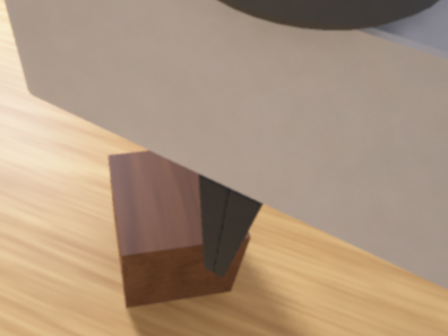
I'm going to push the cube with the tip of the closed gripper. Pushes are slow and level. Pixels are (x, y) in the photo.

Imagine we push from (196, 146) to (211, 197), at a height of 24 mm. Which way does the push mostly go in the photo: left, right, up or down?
down

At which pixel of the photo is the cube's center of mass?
(171, 225)

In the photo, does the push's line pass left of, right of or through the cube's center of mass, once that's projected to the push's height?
Right of it

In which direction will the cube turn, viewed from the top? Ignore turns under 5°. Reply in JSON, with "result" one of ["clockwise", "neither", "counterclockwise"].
{"result": "clockwise"}
